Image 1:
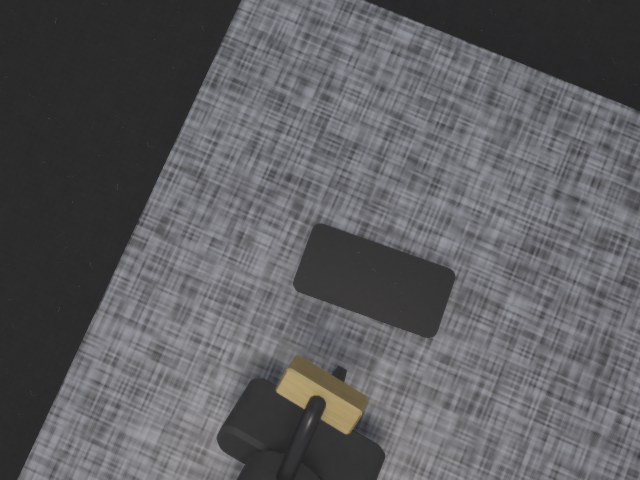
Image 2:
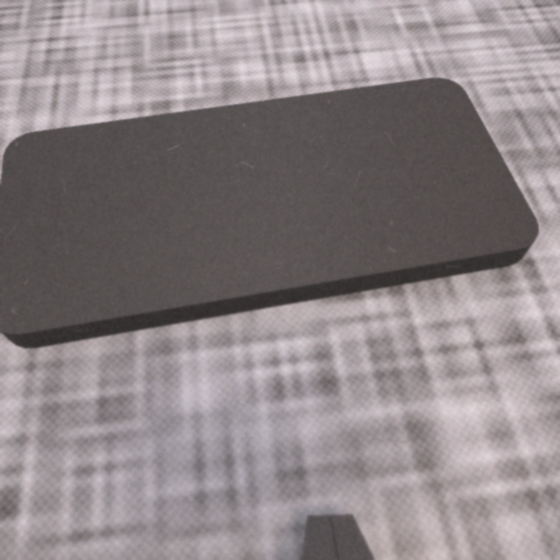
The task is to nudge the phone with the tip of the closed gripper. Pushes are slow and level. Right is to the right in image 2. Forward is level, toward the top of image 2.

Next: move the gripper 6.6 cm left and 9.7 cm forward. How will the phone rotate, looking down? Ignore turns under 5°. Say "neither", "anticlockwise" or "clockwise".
clockwise
